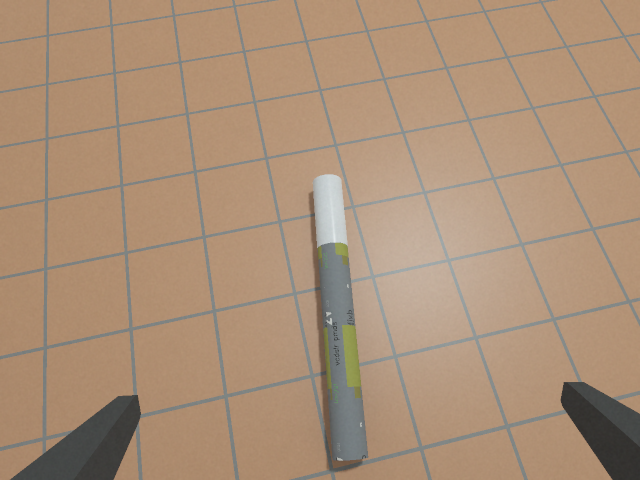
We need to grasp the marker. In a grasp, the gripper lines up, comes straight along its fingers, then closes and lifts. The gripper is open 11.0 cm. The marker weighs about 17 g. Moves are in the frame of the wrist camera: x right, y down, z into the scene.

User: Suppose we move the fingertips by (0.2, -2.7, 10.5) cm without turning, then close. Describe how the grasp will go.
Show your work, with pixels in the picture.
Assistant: Open fingertips: (229, 270) and (450, 264)
Their height above the table: 1.7 cm
Way in: clear.
The fingers overlap it by 0.2 cm from their tips.
They meet a corner or a slope.
That's too steep for friction to hold.
Answer: It slips out as the fingers close.
